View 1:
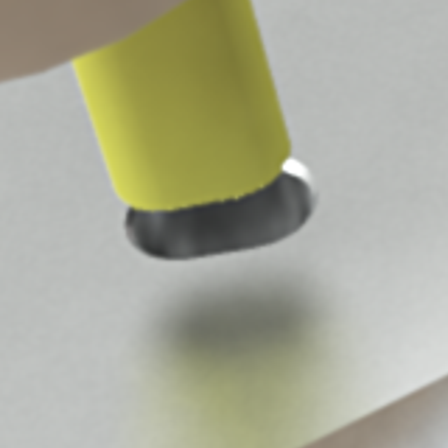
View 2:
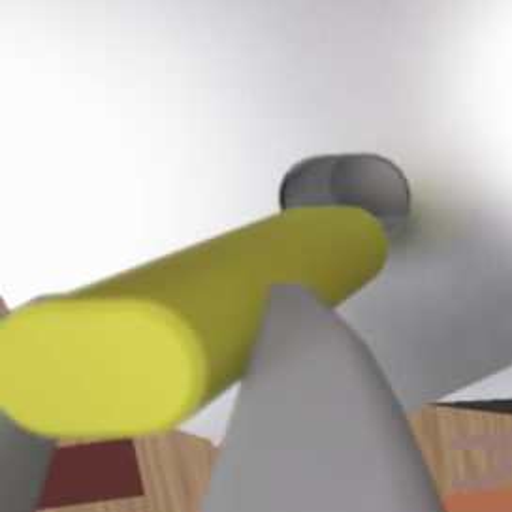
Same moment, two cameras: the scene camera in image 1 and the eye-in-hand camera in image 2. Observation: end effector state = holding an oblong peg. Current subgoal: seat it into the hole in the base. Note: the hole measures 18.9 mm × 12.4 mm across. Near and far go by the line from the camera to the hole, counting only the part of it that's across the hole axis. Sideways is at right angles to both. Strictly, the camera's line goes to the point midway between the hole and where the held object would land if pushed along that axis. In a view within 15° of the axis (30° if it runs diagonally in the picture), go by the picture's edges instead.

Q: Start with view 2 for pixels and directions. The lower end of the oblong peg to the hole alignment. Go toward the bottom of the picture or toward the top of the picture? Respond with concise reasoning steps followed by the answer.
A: Tip at [326, 246], hole at [344, 198]
Gap along the axis ≈ 10.8 mm
Pushed straight in, it lands at [347, 233]
Its miss has a component of 32.5 px toward the bottom of the picture
Scale that way ≈ 6.52 px/mm
Offset = 32.5 / 6.52 = 5.0 mm
=> Up
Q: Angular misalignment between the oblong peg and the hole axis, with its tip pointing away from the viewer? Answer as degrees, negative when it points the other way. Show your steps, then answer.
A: Tip at [326, 246]
50 mm back along its center line: [129, 352]
If it were straight, that would be at [156, 347]
The difference has a component of 25.9 px away from the viewer
At about 11.23 px/mm, that's 25.9 / 11.23 = 2.3 mm
Its back end leans asin(2.3 / 50) = 3° that way, so its tip points toward the viewer
=> -3
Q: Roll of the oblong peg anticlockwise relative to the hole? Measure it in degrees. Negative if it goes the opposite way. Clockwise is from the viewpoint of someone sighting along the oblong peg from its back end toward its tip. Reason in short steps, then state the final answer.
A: Across its tip, its midline runs from [324, 211] to [329, 280]
Matched to the hole, that would run from [323, 211] to [330, 280]
So it's rolled about 1° clockwise
=> -1
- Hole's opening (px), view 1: [222, 208]
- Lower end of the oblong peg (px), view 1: [204, 168]
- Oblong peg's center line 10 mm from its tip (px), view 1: [182, 97]
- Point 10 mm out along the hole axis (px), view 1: [205, 138]
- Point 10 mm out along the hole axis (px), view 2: [325, 207]
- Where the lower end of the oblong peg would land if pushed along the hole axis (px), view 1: [222, 244]
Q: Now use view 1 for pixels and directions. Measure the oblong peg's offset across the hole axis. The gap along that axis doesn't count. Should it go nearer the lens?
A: No
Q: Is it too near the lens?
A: Yes
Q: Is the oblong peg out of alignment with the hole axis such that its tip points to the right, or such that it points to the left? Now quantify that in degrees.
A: Right, 3°
